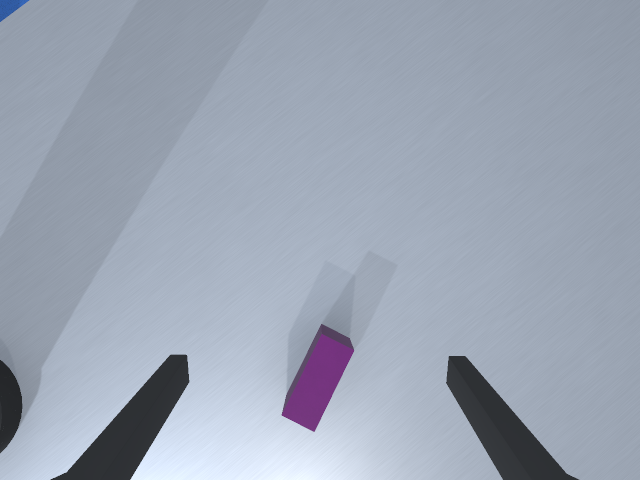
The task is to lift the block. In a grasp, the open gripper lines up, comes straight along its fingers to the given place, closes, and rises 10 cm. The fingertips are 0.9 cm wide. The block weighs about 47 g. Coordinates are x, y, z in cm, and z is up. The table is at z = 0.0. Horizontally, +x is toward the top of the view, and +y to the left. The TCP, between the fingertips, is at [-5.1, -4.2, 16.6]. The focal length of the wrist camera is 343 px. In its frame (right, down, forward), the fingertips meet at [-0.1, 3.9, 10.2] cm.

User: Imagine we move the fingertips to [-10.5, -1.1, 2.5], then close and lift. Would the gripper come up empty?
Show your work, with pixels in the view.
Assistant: Open fingertips: [219, 381] and [329, 381]
Their height above the table: 2.5 cm
Way in: a finger hits the block at [330, 398].
Answer: Yes

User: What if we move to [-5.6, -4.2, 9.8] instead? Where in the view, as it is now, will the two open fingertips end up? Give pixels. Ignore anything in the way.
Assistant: [240, 334] and [395, 334]

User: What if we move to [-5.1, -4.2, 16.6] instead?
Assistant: [189, 368] and [448, 370]
